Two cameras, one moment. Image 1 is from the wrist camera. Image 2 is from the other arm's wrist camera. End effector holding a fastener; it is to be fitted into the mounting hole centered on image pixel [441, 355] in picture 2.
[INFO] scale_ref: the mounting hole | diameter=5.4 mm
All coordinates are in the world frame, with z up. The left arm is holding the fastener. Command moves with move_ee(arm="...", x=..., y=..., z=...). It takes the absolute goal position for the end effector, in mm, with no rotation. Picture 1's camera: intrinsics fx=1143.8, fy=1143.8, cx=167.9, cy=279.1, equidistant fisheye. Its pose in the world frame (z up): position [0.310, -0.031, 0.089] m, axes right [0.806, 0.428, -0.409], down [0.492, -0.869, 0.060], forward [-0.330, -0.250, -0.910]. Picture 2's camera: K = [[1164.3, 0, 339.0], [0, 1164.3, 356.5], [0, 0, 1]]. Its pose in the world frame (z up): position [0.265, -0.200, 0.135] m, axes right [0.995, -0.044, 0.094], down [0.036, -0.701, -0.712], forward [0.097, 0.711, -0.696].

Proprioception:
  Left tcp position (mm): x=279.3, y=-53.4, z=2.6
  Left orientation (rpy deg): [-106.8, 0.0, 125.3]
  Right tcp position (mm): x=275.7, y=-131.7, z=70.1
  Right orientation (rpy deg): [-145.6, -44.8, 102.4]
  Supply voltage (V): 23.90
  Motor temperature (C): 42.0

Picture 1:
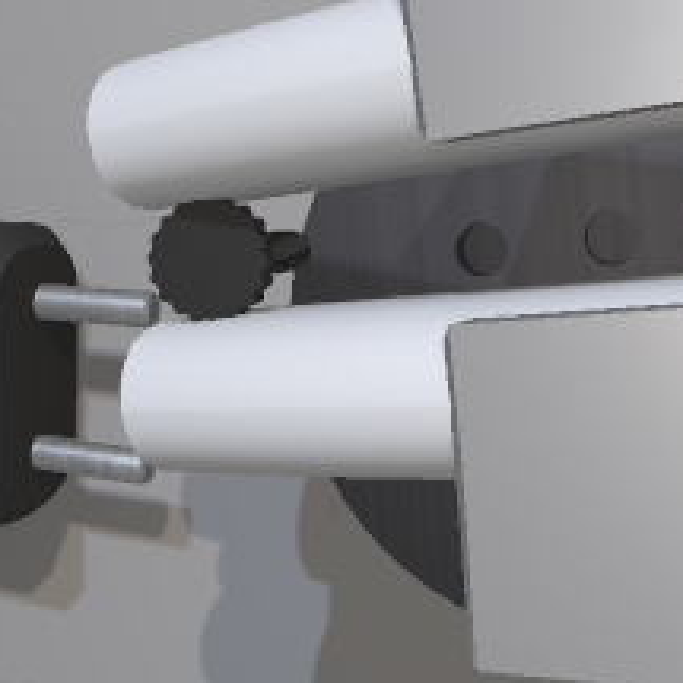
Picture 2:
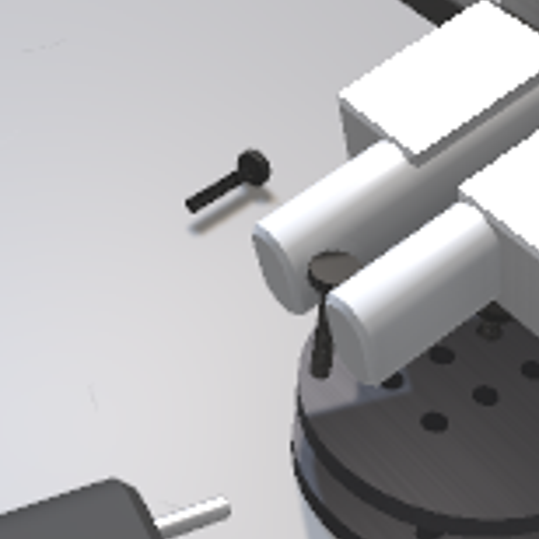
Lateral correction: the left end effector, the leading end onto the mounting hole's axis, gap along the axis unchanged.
move_ee(arm="left", x=305.0, y=-38.0, z=2.6)
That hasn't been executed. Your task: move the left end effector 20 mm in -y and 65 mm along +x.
move_ee(arm="left", x=344.3, y=-73.4, z=2.6)
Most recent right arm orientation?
[-145.6, -44.8, 102.4]
